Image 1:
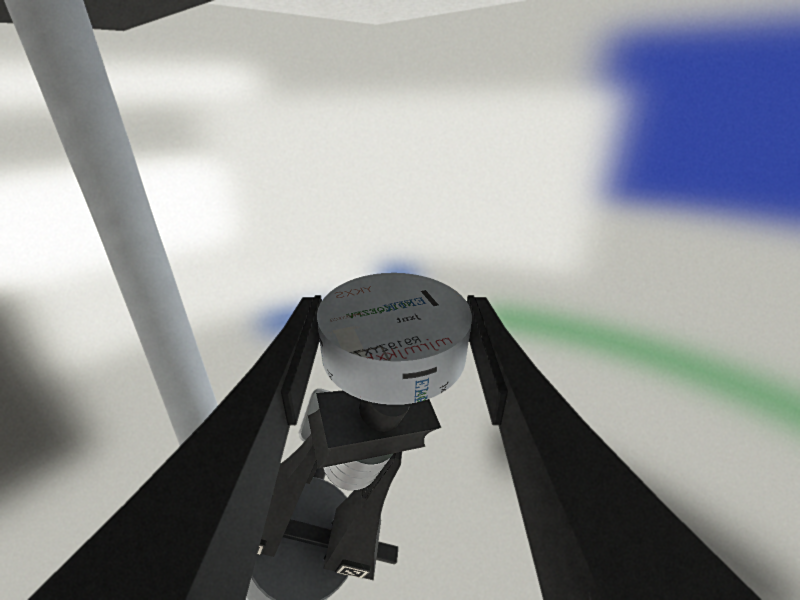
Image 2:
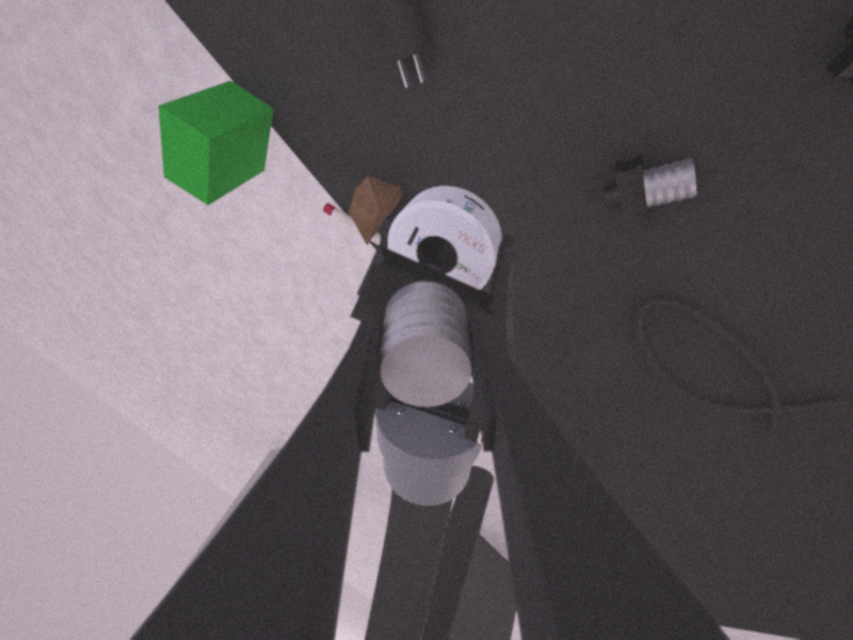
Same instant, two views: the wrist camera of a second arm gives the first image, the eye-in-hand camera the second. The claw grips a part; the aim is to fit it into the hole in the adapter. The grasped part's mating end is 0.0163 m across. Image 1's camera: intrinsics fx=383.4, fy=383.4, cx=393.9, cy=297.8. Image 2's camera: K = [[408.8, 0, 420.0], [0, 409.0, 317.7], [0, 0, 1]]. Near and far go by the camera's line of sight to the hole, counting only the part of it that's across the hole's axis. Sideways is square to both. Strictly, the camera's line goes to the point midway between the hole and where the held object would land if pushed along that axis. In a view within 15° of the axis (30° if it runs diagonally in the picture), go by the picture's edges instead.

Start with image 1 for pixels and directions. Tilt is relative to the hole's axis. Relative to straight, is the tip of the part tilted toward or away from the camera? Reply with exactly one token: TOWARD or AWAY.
TOWARD
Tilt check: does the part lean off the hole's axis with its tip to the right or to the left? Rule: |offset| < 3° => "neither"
right
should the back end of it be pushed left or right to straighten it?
right
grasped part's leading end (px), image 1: x=389, y=396
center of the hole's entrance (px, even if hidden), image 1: x=395, y=353
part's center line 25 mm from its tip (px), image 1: x=368, y=430
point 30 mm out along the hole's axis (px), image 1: x=394, y=415
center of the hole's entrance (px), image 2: x=436, y=255
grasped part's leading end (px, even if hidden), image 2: x=425, y=282
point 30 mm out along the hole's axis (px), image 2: x=410, y=296
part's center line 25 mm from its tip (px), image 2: x=425, y=316
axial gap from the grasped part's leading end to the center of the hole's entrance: 19.4 mm
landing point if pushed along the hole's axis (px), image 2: x=440, y=257
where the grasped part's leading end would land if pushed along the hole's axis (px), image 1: x=389, y=354
